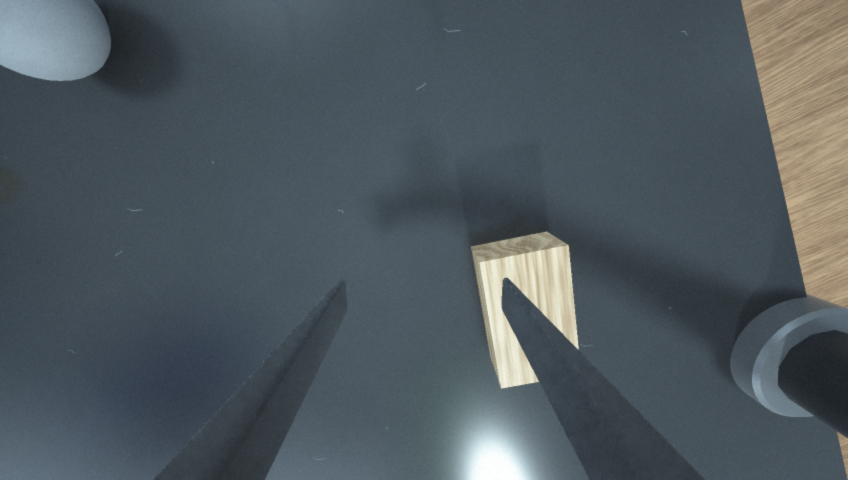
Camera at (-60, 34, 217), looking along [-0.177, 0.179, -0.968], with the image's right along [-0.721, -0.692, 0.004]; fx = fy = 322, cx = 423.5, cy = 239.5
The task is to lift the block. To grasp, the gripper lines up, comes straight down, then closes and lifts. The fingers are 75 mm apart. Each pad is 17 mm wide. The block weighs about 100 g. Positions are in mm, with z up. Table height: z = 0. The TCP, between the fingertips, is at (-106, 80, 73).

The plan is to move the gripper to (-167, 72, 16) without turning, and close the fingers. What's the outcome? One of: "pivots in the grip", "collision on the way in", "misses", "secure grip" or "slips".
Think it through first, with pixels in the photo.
Open fingertips: (441, 309) and (550, 307)
Their height above the table: 16 mm
Way in: a finger hits the block at (563, 330).
Answer: collision on the way in

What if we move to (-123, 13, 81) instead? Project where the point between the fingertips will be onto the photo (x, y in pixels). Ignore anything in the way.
(561, 223)

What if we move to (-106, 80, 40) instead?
(423, 270)
